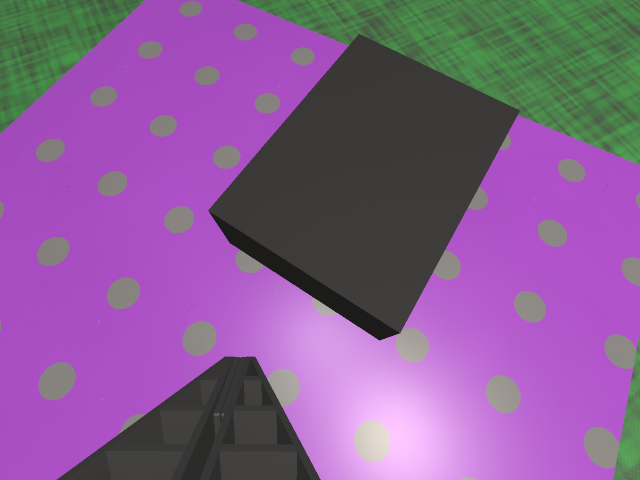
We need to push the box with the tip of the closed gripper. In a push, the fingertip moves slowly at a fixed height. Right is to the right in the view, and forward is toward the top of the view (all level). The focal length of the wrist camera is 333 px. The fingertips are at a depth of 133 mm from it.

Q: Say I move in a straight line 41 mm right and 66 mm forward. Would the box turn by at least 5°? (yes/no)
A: no

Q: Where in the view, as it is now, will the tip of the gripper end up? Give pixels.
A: (340, 221)

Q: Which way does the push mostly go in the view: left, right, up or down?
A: up

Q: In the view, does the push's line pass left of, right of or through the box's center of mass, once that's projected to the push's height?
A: Through it
